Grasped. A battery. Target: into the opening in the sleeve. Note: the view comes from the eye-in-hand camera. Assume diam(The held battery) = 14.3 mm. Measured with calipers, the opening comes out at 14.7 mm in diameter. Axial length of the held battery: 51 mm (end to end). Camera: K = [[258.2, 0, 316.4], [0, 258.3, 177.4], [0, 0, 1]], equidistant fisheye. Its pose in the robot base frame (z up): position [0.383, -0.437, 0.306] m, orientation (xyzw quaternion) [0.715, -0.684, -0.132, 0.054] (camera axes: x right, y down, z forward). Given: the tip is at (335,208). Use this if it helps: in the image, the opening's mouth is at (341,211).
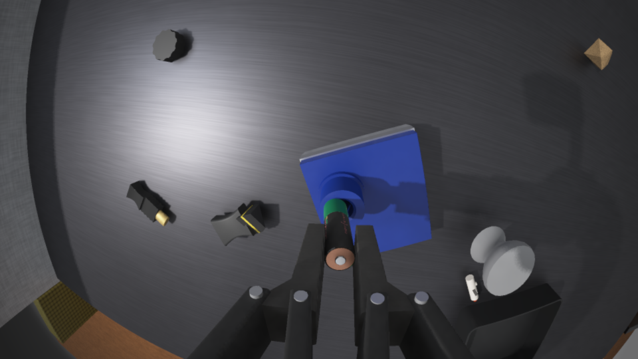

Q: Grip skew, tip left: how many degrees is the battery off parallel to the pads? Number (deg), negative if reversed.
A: +4
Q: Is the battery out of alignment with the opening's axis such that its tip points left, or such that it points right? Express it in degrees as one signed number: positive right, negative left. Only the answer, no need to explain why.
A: -3
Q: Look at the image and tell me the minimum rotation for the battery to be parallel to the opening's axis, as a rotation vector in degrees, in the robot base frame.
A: [-3, -3, -1]
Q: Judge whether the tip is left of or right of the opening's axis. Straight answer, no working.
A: left
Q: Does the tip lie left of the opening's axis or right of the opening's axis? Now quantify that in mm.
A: left, 4.2 mm
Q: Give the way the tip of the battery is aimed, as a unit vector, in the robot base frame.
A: [0.10, 0.10, -0.99]
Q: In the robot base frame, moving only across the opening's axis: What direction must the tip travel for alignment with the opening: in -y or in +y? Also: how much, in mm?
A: -y, 4.4 mm
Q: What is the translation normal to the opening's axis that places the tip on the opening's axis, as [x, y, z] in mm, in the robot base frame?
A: [-2.2, -4.4, -0.5]
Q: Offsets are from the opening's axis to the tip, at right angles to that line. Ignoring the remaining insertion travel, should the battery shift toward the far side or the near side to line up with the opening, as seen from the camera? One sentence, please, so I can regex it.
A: It should shift toward the far side.
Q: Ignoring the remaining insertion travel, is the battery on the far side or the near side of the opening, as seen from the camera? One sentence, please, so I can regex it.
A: It is on the near side.
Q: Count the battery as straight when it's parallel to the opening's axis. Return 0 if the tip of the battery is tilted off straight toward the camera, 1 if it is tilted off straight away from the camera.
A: 1
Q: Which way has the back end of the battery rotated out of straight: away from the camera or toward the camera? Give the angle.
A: Toward the camera, 2°
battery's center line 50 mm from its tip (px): (340,259)
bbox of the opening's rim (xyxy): [330, 200, 353, 220]
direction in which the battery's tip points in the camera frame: [0.02, -0.35, 0.94]
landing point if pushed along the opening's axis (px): (335,207)
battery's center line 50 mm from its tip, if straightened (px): (333,262)
